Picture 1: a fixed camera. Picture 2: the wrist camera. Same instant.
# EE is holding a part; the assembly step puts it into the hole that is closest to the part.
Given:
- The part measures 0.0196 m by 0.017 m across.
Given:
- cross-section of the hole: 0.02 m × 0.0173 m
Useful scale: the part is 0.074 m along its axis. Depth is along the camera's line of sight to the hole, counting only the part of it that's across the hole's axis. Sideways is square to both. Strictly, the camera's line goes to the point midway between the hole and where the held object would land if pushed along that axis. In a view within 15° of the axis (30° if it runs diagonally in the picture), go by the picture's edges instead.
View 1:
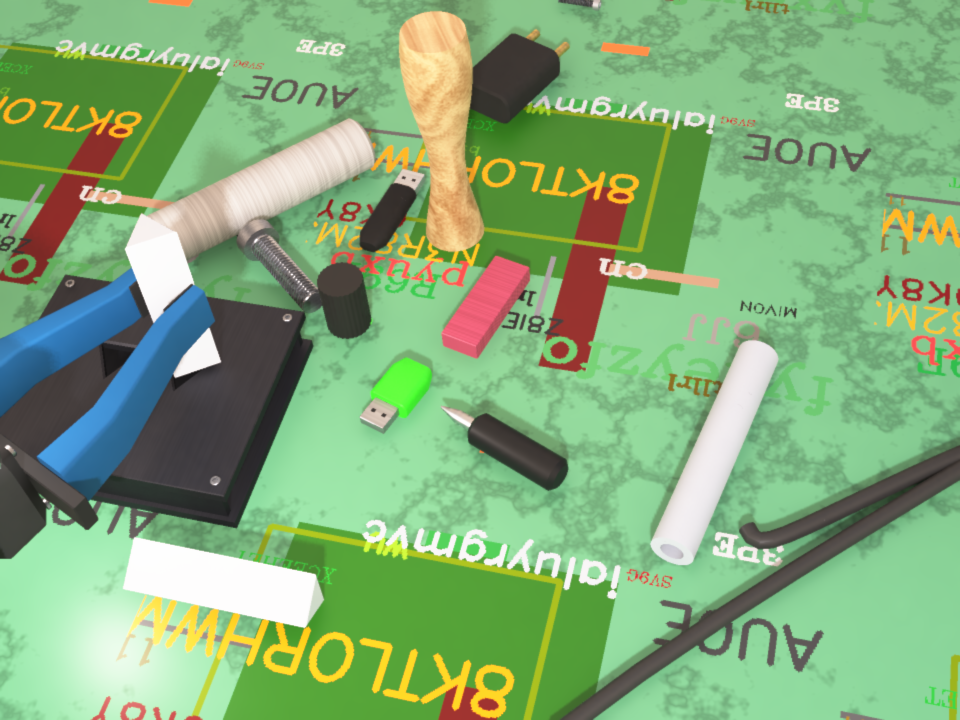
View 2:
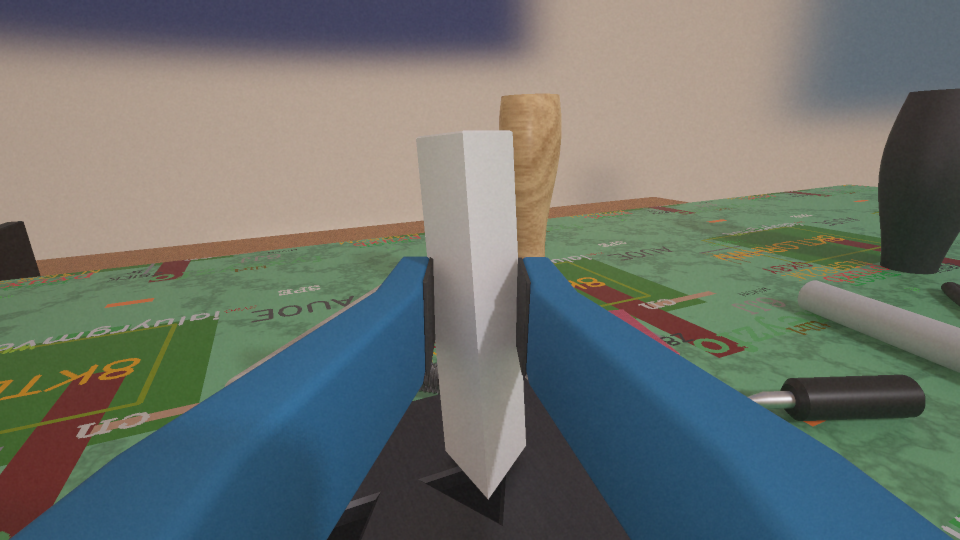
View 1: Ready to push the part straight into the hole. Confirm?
Not yet. Tilt the part's top 2.9° nearer to the camera, pivoting on its lower end. Turn it 23.2° anticlockwise, as seen from its top. Shift the part 4.4 mm to the left. Then guide it straight in.
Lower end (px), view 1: [194, 361]
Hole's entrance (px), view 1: [185, 366]
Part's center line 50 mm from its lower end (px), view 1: [164, 276]
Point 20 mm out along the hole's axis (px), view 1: [173, 336]
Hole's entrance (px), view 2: [475, 482]
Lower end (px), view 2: [486, 464]
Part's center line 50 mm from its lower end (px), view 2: [472, 254]
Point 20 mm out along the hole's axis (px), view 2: [473, 405]
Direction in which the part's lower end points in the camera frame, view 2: [0.06, 0.96, 0.26]
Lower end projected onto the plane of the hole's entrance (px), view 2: [486, 470]
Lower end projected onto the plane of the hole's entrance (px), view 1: [195, 363]

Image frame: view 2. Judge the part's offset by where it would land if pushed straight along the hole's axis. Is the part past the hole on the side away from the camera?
Yes

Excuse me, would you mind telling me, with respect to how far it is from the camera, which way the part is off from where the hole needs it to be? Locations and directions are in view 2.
Too far from the camera

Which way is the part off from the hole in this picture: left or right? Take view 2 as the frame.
right

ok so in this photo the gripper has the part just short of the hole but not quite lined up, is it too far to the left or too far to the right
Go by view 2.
too far to the right
